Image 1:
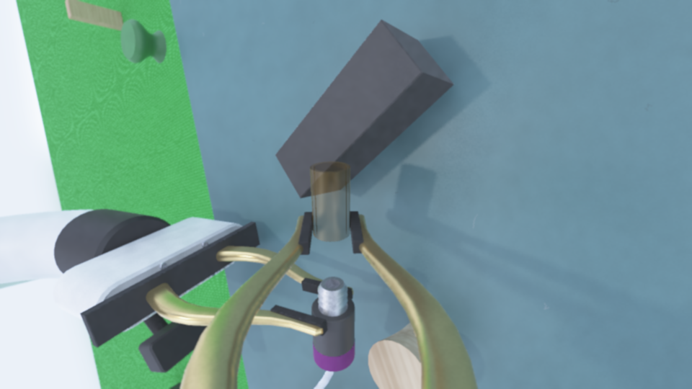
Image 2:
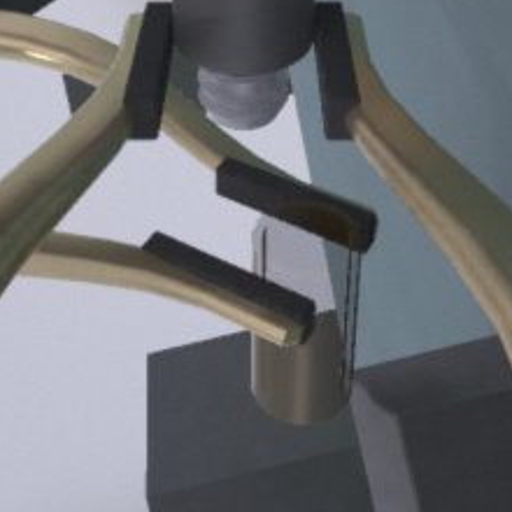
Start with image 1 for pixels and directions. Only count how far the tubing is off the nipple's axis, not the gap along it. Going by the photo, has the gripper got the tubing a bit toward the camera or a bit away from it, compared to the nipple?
A bit away from the camera, 13.7 mm.
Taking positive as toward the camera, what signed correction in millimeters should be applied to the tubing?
+13.7 mm
